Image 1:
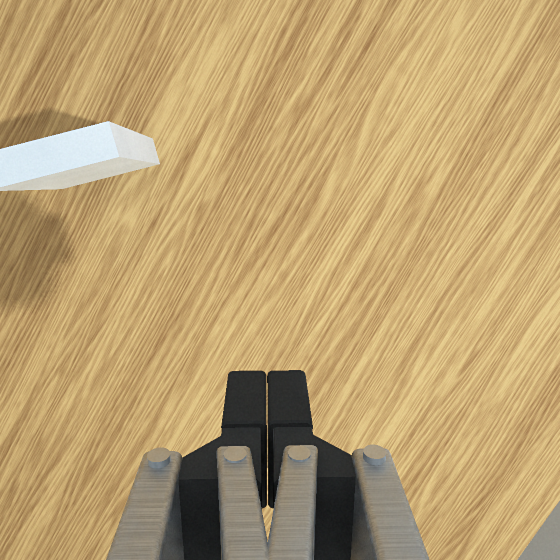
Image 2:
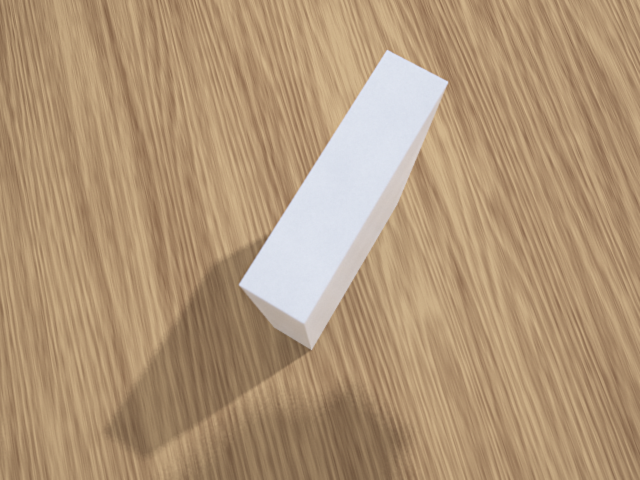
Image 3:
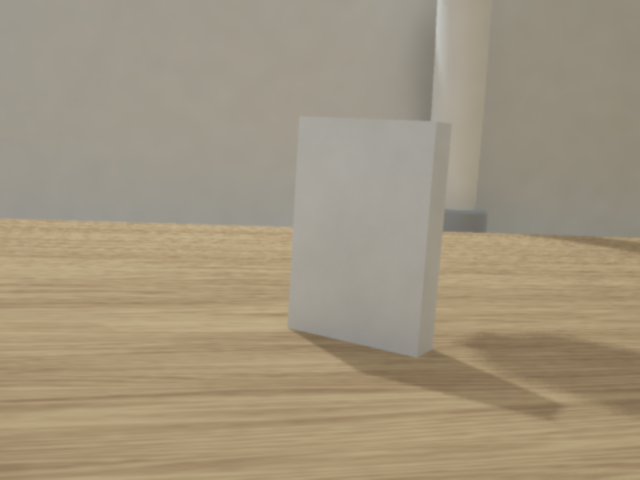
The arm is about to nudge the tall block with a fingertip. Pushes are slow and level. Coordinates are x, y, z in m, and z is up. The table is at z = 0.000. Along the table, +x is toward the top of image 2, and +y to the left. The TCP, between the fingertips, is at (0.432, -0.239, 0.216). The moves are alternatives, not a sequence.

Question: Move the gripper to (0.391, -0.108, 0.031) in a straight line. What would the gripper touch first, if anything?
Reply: The tall block

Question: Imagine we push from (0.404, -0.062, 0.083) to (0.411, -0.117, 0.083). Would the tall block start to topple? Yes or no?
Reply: Yes

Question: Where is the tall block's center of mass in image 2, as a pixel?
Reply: (341, 232)

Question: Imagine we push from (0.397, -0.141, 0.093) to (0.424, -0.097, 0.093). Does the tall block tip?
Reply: Yes.

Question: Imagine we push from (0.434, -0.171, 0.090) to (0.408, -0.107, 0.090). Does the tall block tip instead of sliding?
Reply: Yes
